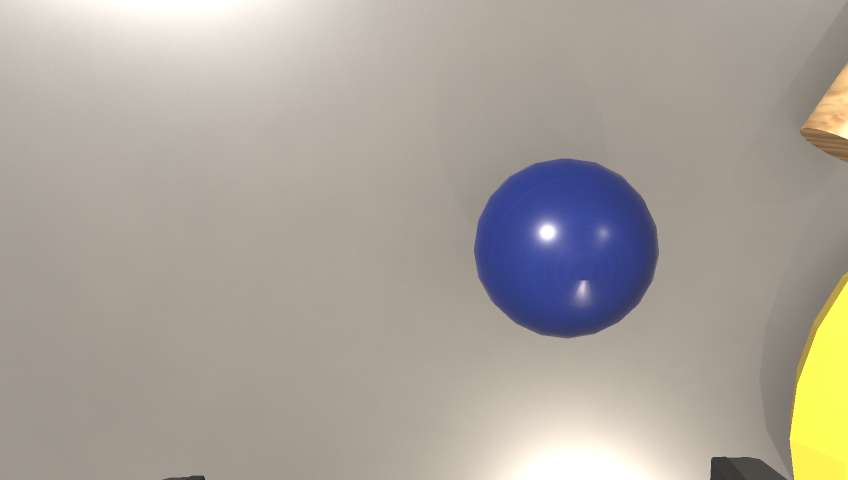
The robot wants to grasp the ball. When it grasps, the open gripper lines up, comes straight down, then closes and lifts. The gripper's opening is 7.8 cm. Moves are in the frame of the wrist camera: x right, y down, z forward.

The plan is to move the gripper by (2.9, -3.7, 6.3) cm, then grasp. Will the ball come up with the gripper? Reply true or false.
true
